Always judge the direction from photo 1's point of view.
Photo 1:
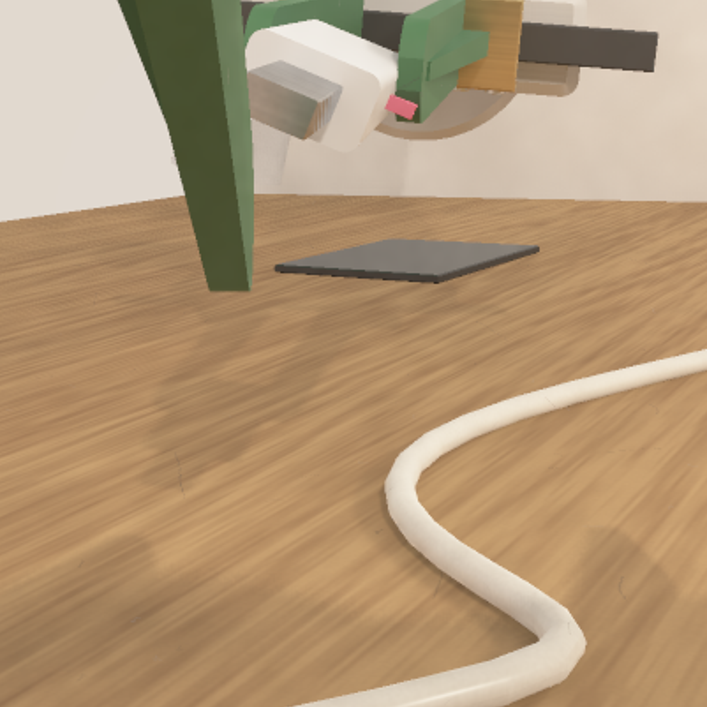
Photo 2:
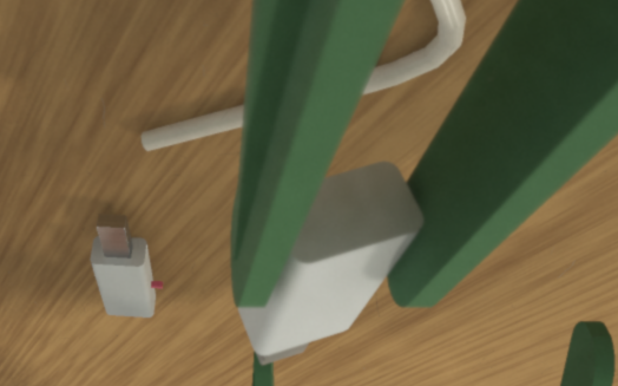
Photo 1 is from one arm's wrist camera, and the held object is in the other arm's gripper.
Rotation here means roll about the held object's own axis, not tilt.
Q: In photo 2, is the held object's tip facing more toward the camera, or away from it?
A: away
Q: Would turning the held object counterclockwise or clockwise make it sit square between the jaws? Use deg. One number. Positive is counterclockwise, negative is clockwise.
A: 18
